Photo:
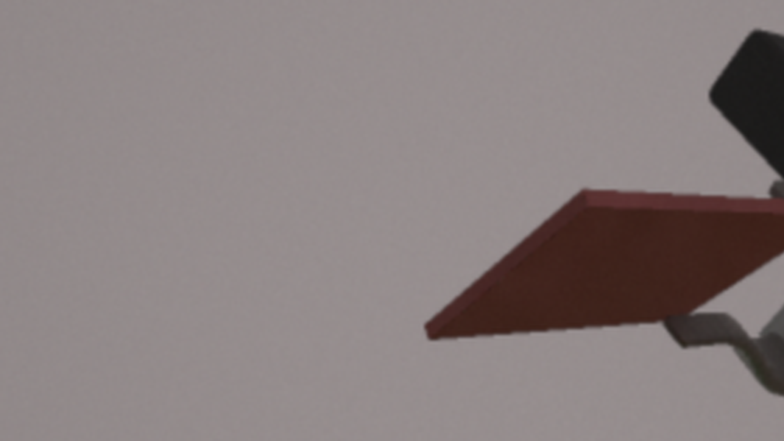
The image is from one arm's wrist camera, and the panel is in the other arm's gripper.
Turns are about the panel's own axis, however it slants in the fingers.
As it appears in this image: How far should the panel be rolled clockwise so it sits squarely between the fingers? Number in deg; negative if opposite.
-16.2
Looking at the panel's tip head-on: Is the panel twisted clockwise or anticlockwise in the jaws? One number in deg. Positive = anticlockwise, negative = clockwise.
-16.2
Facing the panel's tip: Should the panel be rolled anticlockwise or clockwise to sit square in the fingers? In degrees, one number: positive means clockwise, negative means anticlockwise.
-16.2
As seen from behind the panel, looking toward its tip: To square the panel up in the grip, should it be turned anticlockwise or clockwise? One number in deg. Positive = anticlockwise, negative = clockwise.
-16.2
